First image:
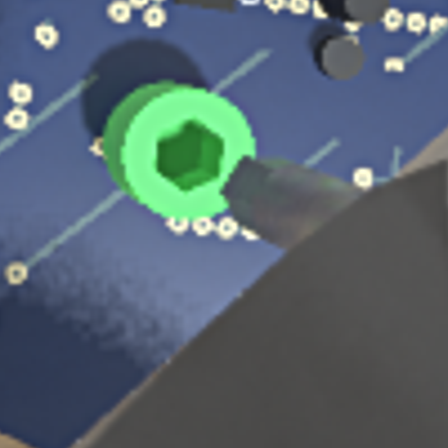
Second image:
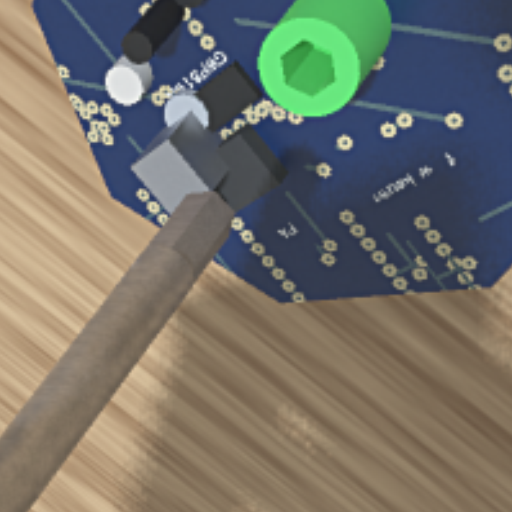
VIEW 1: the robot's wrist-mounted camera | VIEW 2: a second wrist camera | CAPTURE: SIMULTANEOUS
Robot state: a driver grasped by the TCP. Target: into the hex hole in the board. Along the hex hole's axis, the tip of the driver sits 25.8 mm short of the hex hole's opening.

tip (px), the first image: [258, 191]
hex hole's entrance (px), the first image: [189, 155]
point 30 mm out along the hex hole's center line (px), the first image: [284, 195]
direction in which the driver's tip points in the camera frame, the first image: [-0.42, -0.16, 0.89]
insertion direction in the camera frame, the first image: [-0.42, -0.16, 0.89]
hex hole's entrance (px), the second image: [308, 68]
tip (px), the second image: [209, 213]
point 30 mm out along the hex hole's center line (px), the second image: [184, 232]
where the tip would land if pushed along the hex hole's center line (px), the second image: [314, 73]
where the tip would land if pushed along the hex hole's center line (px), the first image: [179, 156]
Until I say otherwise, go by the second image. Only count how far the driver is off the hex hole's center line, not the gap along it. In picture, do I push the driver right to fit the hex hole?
No
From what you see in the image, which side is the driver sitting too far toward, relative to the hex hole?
The right
